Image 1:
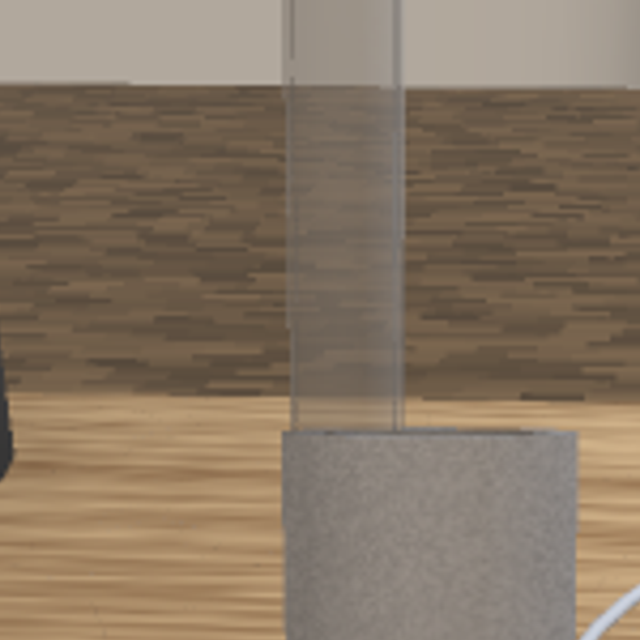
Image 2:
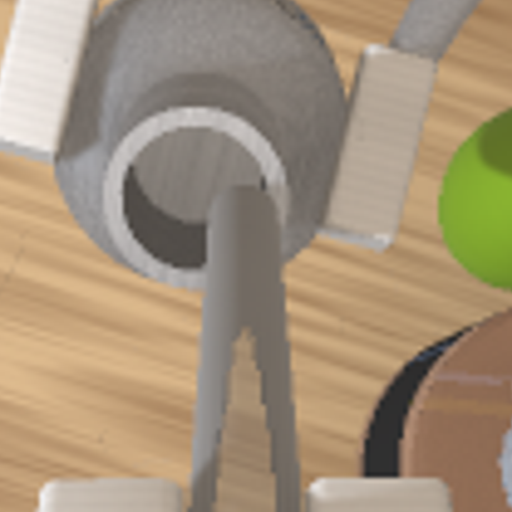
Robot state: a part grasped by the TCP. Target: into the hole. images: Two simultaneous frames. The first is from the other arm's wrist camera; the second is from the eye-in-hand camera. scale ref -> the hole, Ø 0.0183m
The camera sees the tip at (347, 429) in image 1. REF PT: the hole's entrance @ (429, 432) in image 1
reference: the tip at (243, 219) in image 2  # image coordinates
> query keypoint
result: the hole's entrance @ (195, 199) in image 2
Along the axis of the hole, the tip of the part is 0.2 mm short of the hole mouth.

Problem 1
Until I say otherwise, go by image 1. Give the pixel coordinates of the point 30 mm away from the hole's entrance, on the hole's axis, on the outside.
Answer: (429, 9)
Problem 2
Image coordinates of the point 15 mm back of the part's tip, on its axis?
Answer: (345, 225)
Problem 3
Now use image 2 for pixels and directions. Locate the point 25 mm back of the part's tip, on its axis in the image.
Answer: (244, 263)
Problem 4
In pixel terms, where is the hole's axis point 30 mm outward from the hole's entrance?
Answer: (190, 251)
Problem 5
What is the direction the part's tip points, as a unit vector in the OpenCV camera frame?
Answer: [-0.03, -0.35, 0.94]
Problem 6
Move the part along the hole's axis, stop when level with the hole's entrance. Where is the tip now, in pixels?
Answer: (243, 218)
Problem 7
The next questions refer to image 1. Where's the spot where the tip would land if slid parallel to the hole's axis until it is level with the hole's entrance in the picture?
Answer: (347, 431)
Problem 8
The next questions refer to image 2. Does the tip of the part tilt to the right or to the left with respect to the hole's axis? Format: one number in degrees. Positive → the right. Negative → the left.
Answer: 0
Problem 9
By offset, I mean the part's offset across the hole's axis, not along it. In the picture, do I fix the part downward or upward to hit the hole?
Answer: Fix it upward in the picture.
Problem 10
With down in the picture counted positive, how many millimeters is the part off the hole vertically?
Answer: 2.5 mm
